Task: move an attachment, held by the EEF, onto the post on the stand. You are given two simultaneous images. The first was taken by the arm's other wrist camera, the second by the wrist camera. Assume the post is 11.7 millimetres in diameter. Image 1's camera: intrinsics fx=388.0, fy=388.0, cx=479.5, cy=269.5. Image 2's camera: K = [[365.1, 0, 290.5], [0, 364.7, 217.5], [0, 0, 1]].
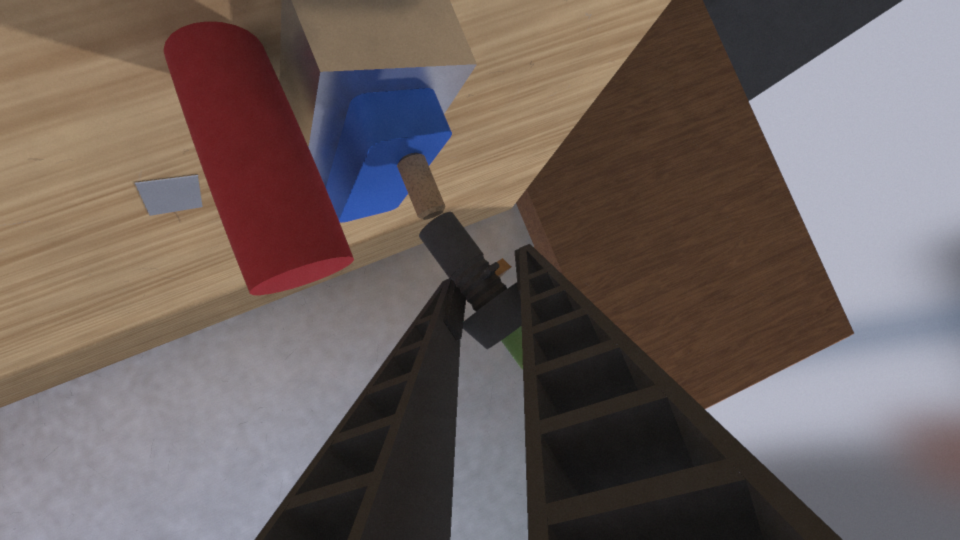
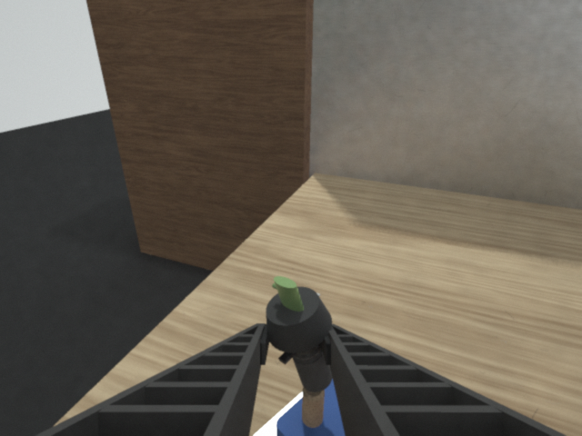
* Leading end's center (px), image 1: (435, 224)
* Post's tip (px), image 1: (433, 215)
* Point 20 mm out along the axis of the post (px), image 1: (452, 262)
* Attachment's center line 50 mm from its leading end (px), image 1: (509, 324)
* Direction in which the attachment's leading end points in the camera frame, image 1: [-0.59, -0.80, 0.12]
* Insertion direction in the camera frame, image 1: [-0.38, -0.92, 0.04]
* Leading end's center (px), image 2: (316, 378)
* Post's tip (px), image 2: (313, 389)
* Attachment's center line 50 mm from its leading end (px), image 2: (293, 308)
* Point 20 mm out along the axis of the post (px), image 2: (314, 362)
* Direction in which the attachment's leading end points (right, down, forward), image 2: [0.25, 0.86, 0.45]
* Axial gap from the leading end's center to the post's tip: 2.9 mm
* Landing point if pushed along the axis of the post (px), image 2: (316, 382)
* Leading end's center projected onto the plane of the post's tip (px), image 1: (433, 217)
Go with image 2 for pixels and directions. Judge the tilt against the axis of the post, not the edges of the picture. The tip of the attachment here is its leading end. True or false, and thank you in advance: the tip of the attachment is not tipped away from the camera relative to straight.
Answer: False
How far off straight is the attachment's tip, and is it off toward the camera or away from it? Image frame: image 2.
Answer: 2°, away from the camera
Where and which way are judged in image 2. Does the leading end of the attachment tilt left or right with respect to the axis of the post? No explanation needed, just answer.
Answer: Right
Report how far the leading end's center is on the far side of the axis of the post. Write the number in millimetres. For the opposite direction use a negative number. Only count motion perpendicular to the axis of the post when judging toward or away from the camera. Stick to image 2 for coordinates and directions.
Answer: +4.6
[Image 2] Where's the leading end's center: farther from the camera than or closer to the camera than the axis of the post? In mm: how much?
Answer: Farther, 4.6 mm
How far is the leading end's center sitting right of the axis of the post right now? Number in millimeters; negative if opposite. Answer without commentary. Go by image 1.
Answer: -0.4
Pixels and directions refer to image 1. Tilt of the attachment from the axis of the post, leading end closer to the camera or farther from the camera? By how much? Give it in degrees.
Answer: Farther, 5°
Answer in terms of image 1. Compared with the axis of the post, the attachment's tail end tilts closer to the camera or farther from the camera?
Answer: Closer
